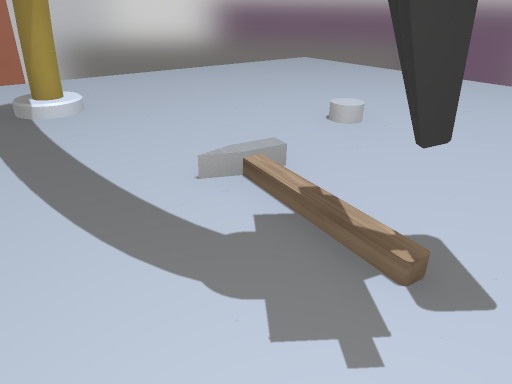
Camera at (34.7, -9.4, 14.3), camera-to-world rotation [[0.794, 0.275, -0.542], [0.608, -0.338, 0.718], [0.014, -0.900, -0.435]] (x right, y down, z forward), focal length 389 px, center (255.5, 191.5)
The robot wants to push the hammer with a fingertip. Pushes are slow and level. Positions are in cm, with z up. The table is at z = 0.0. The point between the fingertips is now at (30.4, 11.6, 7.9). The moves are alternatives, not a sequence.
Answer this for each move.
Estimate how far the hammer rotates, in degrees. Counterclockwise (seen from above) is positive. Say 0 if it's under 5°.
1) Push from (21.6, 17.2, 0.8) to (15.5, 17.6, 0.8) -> -23
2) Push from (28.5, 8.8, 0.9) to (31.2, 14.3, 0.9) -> 16
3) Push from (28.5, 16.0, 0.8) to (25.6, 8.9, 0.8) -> -22
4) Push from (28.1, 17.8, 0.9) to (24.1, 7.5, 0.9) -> -30
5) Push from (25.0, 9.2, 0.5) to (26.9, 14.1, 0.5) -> 14
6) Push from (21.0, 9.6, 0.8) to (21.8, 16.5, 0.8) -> 24
